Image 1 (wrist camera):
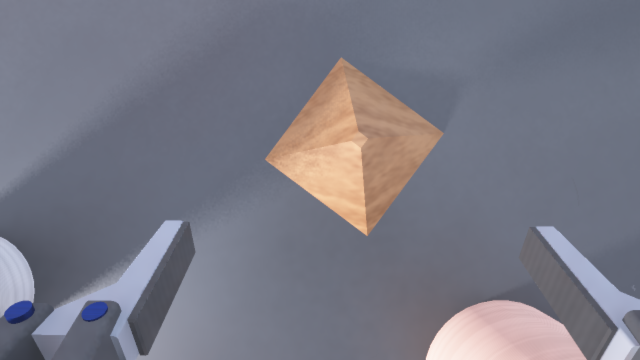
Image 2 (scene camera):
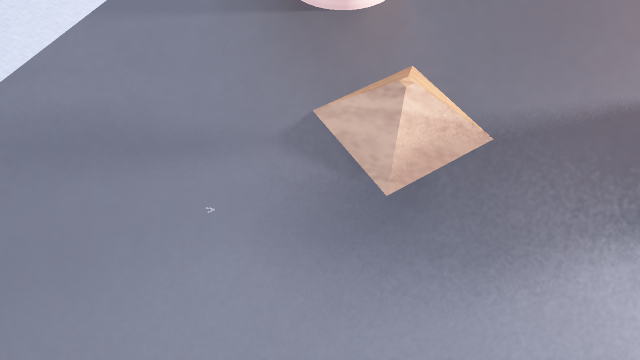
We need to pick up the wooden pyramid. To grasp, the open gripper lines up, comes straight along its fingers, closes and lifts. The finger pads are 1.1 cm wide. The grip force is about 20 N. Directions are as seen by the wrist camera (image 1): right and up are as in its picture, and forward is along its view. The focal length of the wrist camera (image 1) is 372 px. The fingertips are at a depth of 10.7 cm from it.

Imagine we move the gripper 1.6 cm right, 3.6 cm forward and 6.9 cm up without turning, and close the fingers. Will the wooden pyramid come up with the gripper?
No

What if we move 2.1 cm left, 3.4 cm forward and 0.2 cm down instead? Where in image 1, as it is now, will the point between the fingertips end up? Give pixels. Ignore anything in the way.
(292, 229)

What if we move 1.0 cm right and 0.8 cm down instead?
(391, 267)

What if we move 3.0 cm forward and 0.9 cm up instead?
(350, 202)

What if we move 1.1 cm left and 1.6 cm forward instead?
(320, 231)

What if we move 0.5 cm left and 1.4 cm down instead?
(338, 288)

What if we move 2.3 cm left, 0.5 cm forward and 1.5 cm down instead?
(278, 287)

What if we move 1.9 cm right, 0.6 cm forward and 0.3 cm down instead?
(418, 247)
